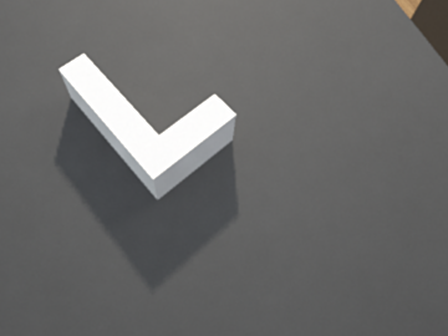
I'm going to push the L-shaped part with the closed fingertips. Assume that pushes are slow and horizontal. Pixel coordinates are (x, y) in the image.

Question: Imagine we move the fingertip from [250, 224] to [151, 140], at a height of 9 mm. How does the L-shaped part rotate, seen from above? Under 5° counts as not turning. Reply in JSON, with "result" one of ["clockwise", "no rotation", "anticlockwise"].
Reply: {"result": "no rotation"}
